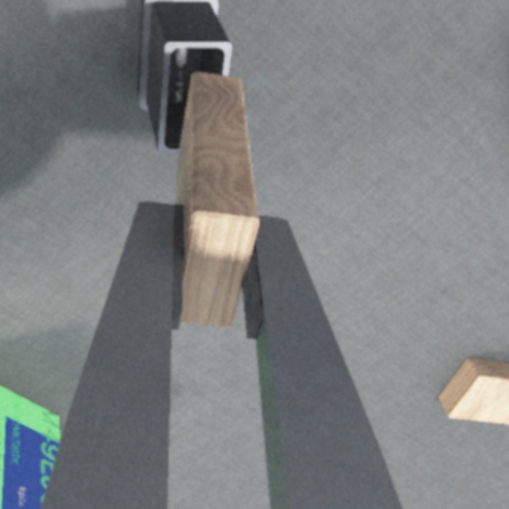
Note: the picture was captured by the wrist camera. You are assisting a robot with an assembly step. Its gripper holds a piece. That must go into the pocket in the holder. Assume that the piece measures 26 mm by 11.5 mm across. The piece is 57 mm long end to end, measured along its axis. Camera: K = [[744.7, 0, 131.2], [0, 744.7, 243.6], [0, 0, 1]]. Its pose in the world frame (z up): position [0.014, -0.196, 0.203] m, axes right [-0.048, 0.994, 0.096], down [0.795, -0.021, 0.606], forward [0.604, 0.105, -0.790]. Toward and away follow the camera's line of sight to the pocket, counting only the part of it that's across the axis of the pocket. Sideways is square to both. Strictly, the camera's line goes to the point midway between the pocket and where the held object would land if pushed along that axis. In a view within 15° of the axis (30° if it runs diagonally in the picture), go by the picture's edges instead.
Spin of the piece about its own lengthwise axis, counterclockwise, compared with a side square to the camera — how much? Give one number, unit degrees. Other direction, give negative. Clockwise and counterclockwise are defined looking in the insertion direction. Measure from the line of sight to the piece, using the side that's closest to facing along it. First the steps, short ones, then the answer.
Across its tip, its midline runs from (186, 120) to (229, 126)
Square to the camera, that would run from (186, 124) to (229, 122)
So it's rolled about 12° clockwise
Answer: -12
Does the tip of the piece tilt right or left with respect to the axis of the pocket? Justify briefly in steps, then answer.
Tip at (207, 123)
50 mm back along its center line: (212, 252)
If it were straight, that would be at (255, 251)
The difference has a component of 40.0 px left
At about 5.4 px/mm, that's 40.0 / 5.4 = 7.4 mm
Its tail end leans asin(7.4 / 50) = 9° that way, so its tip points right
Answer: Right
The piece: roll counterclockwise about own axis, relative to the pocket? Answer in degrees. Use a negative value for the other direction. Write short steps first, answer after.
Across its tip, its midline runs from (186, 120) to (229, 126)
Matched to the pocket, that would run from (186, 122) to (229, 125)
So it's rolled about 4° clockwise
Answer: -4
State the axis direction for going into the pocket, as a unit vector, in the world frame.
[0.00, 0.00, -1.00]
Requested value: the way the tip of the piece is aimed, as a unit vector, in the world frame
[-0.01, 0.16, -0.99]
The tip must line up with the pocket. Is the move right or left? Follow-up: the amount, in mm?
Left, 1.4 mm
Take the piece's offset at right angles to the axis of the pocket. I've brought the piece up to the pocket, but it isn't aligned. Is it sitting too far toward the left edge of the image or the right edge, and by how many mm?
The right edge, 1.4 mm
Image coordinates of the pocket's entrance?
(193, 100)
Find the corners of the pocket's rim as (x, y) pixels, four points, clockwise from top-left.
(171, 47), (225, 47), (213, 148), (163, 149)
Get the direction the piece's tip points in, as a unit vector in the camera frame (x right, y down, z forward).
[0.06, -0.61, 0.79]
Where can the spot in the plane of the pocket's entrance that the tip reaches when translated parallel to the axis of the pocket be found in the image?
(199, 100)
